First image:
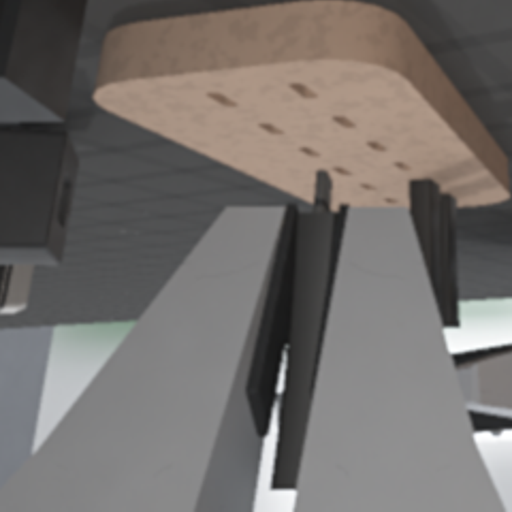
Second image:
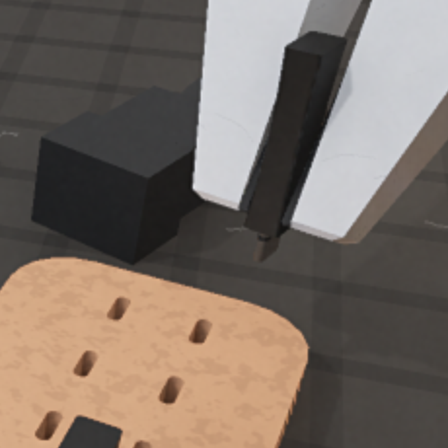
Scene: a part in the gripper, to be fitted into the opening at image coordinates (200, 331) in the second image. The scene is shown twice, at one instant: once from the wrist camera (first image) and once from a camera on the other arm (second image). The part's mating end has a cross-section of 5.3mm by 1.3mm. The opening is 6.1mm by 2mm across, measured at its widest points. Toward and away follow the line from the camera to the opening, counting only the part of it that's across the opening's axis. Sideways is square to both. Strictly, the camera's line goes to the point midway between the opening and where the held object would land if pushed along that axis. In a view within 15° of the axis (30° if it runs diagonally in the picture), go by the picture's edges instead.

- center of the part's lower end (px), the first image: [324, 176]
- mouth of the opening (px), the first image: [303, 91]
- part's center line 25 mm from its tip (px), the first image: [304, 434]
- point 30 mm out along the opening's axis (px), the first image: [288, 358]
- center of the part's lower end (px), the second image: [265, 254]
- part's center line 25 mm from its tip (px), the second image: [308, 76]
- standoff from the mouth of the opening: 12 mm
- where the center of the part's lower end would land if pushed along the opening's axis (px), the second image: [247, 325]
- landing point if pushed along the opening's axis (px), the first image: [329, 75]
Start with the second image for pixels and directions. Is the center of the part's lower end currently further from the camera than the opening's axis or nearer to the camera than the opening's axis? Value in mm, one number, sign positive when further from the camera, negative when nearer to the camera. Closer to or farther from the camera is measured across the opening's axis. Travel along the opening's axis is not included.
4
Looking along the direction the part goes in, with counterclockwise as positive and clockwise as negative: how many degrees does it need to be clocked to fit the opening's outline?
13°
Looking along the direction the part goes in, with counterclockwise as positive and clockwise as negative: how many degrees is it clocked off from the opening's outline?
-13°
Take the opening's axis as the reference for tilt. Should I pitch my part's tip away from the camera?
Yes.
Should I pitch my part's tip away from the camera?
Yes.
